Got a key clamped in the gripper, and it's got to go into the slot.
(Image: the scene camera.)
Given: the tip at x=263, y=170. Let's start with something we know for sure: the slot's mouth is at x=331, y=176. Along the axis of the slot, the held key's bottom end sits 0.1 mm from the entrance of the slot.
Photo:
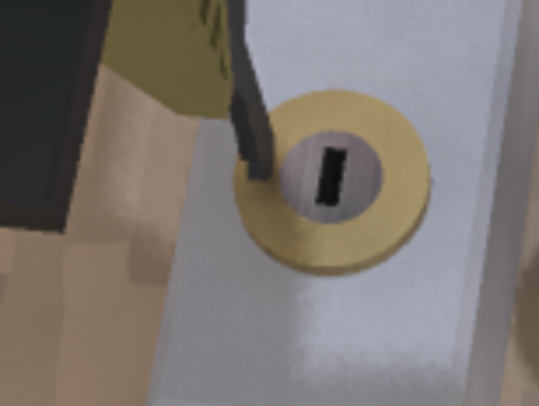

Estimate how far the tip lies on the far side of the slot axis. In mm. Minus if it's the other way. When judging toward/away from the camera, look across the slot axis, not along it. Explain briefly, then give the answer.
Tip at x=263, y=170, slot at x=331, y=176
Gap along the axis ≈ 0.1 mm
Pushed straight in, it lands at x=263, y=170
Its miss has a component of 24.1 px farther from the camera
Scale that way ≈ 6.69 px/mm
Offset = 24.1 / 6.69 = 3.6 mm
Final answer: 3.6
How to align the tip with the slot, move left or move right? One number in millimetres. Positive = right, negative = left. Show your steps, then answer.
Tip at x=263, y=170, slot at x=331, y=176
Gap along the axis ≈ 0.1 mm
Pushed straight in, it lands at x=263, y=170
Its miss has a component of 63.0 px left
Scale that way ≈ 7.48 px/mm
Offset = 63.0 / 7.48 = 8.4 mm
Final answer: 8.4
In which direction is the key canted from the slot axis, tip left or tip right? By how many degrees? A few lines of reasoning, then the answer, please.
Tip at x=263, y=170
20 mm back along its center line: x=240, y=99
If it were straight, that would be at x=240, y=99
The difference has a component of 0.0 px left
At about 7.94 px/mm, that's 0.0 / 7.94 = 0.0 mm
Its upper end leans asin(0.0 / 20) = 0° that way
Final answer: 0°
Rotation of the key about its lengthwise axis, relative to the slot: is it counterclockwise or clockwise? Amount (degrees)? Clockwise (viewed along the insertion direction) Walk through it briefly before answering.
Across its tip, its midline runs from x=254, y=169 to x=272, y=171
Matched to the slot, that would run from x=254, y=169 to x=272, y=171
So it's rolled about 0°
Final answer: 0°
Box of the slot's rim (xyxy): [314, 147, 347, 207]
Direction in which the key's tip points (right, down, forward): [0.00, 0.33, 0.94]
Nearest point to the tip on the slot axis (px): x=331, y=176
